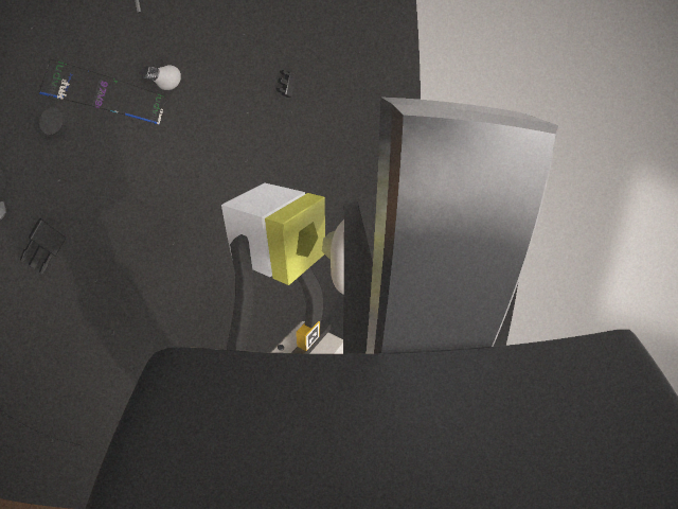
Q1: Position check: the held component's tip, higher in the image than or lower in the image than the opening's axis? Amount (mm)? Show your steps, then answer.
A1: Tip at (326, 243), opening at (307, 240)
Gap along the axis ≈ 8.0 mm
Pushed straight in, it lands at (310, 238)
Its miss has a component of 3.4 px toward the top of the picture
Scale that way ≈ 2.41 px/mm
Offset = 3.4 / 2.41 = 1.4 mm
Final answer: 1.4 mm higher
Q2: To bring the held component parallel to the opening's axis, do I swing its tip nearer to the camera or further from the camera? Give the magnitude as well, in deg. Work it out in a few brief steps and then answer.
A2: Tip at (326, 243)
10 mm back along its center line: (348, 248)
If it were straight, that would be at (347, 250)
The difference has a component of 0.7 px further from the camera
At about 1.04 px/mm, that's 0.7 / 1.04 = 0.7 mm
Its rear end leans asin(0.7 / 10) = 4° that way, so its tip points nearer to the camera
Final answer: 4° further
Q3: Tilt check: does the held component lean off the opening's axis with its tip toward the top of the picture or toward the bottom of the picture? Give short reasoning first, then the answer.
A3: Tip at (326, 243)
10 mm back along its center line: (348, 248)
If it were straight, that would be at (347, 250)
The difference has a component of 1.9 px toward the top of the picture
At about 2.54 px/mm, that's 1.9 / 2.54 = 0.7 mm
Its rear end leans asin(0.7 / 10) = 4° that way, so its tip points toward the bottom of the picture
Final answer: down
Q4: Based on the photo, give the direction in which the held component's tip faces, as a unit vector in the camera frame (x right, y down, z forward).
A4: [-0.90, -0.23, 0.36]
